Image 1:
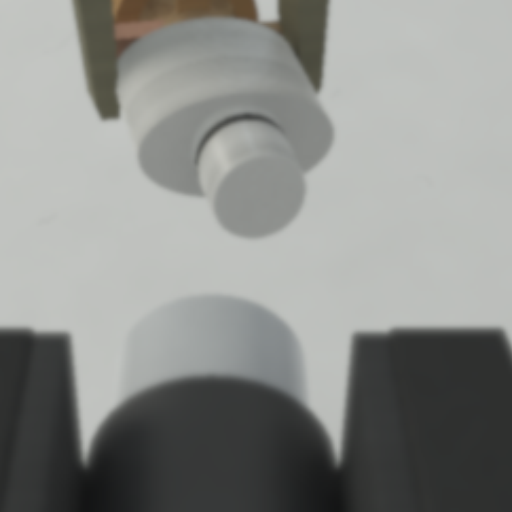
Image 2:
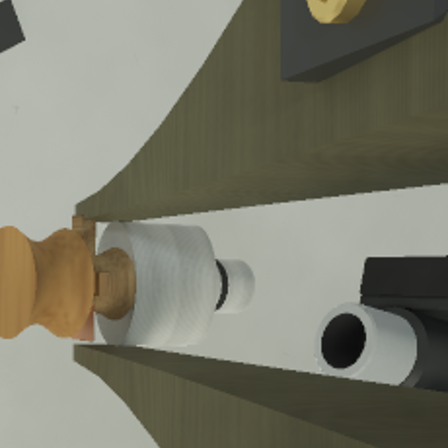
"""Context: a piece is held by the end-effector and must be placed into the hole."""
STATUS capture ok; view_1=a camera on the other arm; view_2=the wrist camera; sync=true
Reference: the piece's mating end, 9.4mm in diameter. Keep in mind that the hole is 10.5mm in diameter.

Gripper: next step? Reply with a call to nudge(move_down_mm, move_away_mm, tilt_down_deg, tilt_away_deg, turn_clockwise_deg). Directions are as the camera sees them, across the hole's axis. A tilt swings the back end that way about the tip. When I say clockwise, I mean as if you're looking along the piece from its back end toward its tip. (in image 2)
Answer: nudge(4.5, -0.9, -11, 5, 0)
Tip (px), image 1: (259, 199)
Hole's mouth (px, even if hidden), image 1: (211, 369)
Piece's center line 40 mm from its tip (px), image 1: (179, 13)
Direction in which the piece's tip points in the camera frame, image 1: [0.21, 0.69, -0.69]
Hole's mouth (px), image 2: (342, 340)
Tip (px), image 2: (236, 285)
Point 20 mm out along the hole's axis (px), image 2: (259, 318)
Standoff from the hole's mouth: 25.9 mm
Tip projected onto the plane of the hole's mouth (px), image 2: (346, 316)
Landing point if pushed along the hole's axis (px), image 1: (270, 371)

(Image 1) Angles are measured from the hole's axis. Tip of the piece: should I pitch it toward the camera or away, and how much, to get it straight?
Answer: Toward, 3°

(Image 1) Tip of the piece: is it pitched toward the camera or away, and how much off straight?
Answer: Away, 3°
